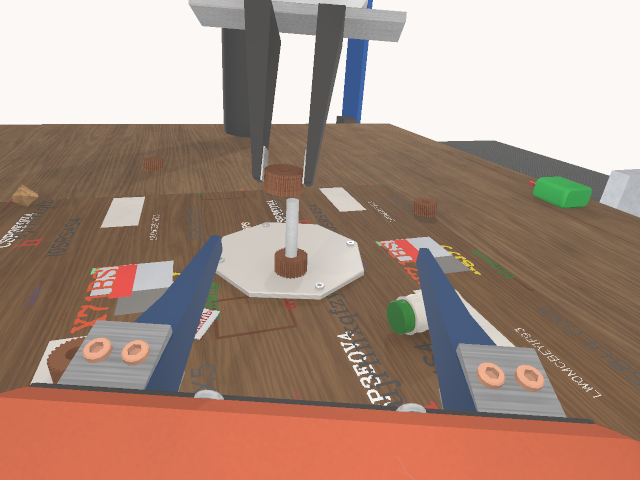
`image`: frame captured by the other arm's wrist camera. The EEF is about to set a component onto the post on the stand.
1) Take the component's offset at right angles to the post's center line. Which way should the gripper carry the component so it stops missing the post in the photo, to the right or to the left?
It should carry it to the right.
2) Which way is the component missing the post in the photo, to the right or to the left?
It's missing it to the left.
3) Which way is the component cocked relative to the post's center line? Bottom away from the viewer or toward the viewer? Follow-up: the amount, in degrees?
away, 1 degree
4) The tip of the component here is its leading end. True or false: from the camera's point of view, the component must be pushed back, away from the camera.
True
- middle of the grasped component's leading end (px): [283, 189]
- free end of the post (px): [292, 200]
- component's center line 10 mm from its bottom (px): [284, 173]
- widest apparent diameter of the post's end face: 13 px
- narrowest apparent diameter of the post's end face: 4 px
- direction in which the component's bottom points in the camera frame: [-0.09, 0.90, 0.44]
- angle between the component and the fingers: 25 degrees
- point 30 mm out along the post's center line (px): [294, 154]
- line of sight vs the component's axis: 70 degrees
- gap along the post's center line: 13.4 mm
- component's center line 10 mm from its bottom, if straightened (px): [283, 173]
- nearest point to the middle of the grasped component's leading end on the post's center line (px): [293, 180]
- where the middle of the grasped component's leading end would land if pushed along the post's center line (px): [283, 210]
